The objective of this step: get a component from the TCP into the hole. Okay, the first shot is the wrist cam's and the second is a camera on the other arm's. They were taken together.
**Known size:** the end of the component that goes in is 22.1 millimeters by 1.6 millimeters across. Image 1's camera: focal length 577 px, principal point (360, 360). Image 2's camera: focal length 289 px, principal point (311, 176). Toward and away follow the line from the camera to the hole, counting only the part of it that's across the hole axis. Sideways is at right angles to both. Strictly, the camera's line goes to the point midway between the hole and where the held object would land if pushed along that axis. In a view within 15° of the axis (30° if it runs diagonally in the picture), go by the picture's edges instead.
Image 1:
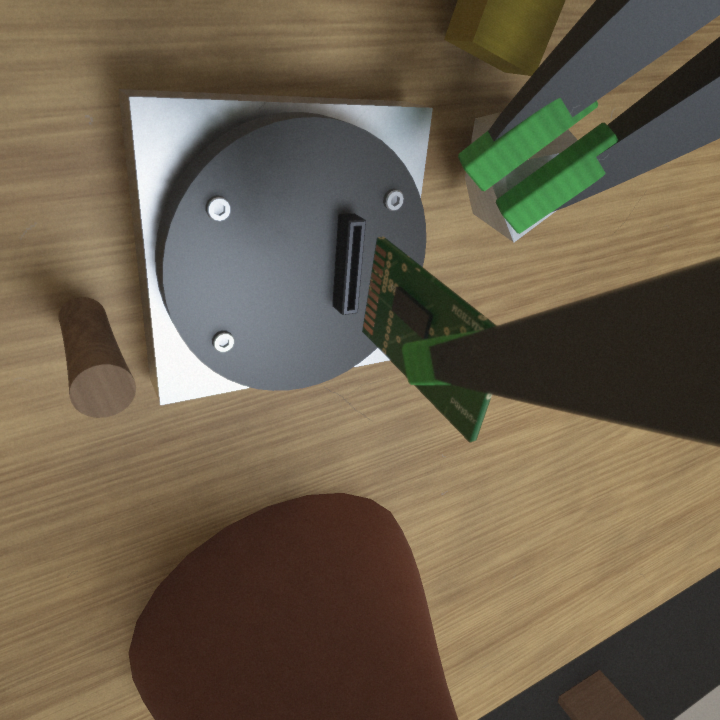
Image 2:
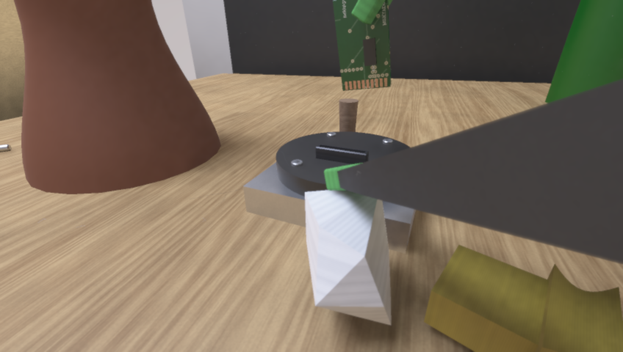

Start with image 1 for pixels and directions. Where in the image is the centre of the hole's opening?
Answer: (354, 269)
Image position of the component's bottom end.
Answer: (371, 286)
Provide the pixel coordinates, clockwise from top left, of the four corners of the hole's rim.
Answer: (353, 225), (362, 225), (354, 309), (346, 311)
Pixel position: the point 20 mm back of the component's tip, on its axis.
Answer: (428, 338)
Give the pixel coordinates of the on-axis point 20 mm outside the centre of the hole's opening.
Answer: (394, 299)
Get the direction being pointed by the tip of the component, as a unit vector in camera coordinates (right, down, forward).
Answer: [-0.51, -0.56, 0.65]
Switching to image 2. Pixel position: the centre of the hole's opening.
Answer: (341, 148)
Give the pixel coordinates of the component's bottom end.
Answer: (366, 88)
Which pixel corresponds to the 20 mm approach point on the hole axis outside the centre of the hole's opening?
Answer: (343, 106)
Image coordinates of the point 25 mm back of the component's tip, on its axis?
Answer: (361, 28)
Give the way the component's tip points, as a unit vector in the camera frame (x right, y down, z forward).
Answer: [0.16, 0.88, 0.44]
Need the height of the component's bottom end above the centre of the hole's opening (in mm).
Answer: 27 mm
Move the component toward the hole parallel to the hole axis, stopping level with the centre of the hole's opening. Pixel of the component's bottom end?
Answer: (362, 143)
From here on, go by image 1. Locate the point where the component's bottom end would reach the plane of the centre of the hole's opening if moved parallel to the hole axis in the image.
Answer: (317, 245)
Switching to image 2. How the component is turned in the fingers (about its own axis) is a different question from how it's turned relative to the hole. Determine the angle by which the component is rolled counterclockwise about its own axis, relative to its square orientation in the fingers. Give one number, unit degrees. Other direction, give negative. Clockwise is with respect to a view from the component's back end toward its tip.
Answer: -0.5
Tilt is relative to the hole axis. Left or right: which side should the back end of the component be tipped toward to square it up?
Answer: Right
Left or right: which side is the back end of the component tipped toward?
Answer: Left
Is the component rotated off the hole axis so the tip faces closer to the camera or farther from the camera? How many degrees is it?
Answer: farther, 1.2 degrees
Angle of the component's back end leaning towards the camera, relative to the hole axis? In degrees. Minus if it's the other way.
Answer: 1.2
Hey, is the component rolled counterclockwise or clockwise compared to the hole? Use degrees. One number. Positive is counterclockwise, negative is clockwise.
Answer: 1.4
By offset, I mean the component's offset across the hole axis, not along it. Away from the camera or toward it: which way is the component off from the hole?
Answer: away
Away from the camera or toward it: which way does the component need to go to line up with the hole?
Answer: toward
